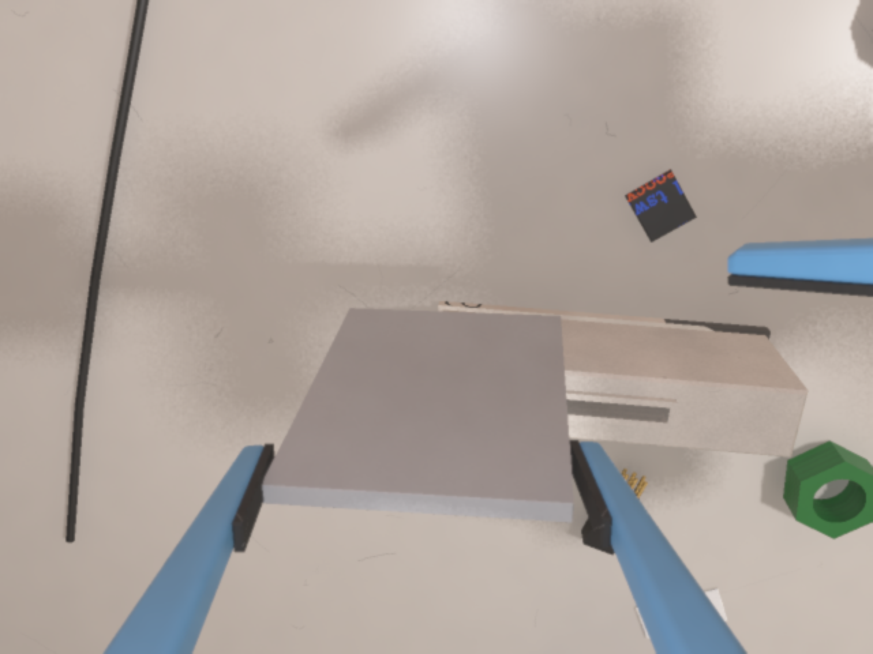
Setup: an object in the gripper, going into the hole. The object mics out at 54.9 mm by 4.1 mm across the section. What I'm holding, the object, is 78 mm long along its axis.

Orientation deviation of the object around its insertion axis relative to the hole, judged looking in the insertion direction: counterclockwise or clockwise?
counterclockwise
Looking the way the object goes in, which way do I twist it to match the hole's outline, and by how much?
Clockwise, 4°
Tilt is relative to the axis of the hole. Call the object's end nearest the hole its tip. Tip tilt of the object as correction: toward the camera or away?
As correction, the tip should be tilted 3° away from the camera.
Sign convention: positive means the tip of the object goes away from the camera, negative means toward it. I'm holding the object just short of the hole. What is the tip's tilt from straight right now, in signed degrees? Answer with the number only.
-3
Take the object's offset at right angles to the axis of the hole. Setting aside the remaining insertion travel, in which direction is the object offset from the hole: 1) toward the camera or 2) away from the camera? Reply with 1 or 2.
1
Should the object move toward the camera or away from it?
away
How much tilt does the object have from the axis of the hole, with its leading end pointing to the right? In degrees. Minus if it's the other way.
+2
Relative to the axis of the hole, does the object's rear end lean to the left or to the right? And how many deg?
2° left
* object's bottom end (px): [454, 318]
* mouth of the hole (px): [566, 406]
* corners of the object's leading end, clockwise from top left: [349, 307], [560, 315], [559, 330], [350, 322]
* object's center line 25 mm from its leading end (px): [444, 363]
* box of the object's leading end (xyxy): [349, 307, 560, 330]
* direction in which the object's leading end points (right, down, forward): [0.11, -0.43, 0.90]
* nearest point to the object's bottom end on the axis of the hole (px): [567, 410]
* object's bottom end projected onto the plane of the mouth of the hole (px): [454, 315]
